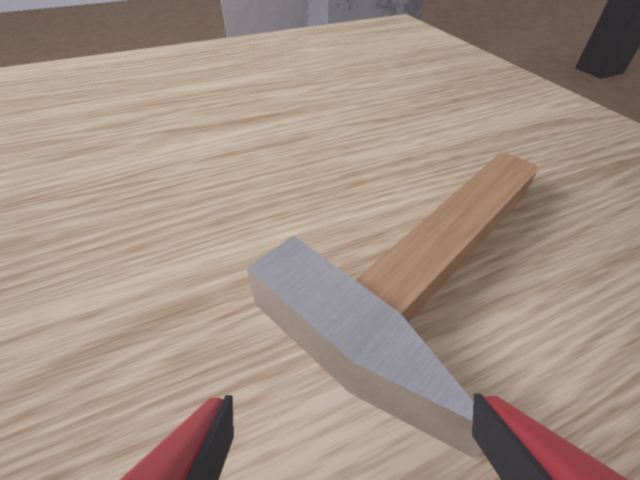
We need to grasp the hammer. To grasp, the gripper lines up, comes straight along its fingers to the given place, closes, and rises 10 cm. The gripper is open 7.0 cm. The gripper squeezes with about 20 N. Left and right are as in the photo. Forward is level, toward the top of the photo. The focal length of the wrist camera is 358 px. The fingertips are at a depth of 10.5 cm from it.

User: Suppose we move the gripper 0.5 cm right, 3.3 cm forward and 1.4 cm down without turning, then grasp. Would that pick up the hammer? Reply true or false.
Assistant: false

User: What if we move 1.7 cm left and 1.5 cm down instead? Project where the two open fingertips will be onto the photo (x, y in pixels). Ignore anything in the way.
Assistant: (189, 431) and (406, 429)

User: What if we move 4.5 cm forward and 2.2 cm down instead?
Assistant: (260, 321) and (424, 320)

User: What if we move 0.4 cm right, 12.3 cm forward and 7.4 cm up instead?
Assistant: (264, 8) and (448, 7)

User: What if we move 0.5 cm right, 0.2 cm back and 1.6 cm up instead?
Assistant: (241, 404) and (514, 402)
